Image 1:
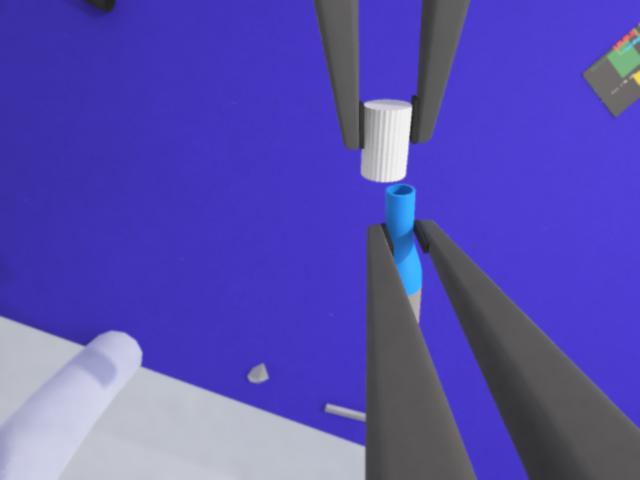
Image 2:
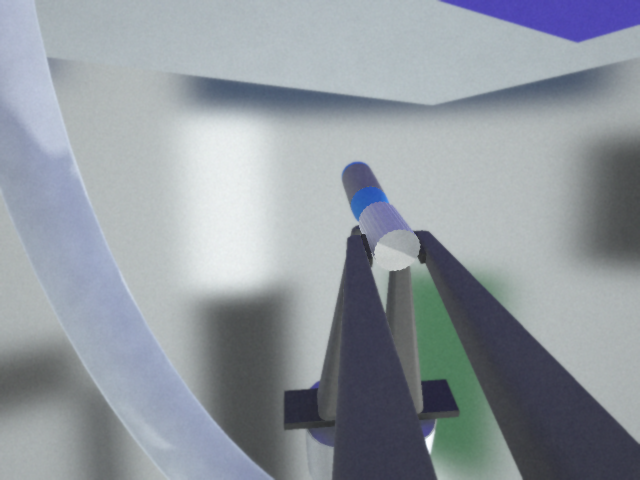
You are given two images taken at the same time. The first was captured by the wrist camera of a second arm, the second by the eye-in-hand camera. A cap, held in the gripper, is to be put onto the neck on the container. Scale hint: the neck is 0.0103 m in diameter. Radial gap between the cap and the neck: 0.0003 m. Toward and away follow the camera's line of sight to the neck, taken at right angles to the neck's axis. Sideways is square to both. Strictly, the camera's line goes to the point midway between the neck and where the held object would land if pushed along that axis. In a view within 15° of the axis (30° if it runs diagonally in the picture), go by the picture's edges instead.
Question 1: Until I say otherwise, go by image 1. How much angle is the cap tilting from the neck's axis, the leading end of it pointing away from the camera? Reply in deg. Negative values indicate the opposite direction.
-1

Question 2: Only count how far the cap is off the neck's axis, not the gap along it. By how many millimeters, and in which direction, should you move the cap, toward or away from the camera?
10.3 mm toward the camera

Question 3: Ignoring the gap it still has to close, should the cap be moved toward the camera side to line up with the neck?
Yes

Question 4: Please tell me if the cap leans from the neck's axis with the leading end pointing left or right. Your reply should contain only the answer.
left

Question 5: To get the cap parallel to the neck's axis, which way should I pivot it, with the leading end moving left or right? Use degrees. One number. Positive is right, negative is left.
3

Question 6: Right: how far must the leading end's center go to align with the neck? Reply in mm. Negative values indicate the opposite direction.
6.4
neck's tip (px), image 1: [400, 189]
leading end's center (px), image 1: [382, 173]
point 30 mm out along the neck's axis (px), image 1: [403, 102]
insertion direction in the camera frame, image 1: [0.08, 0.85, 0.53]
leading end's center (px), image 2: [378, 220]
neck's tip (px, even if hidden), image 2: [386, 242]
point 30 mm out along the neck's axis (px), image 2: [404, 283]
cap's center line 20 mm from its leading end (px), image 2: [393, 244]
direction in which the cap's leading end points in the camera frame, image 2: [-0.13, -0.46, 0.88]
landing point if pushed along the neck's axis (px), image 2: [377, 218]
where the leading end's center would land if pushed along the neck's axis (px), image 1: [382, 178]
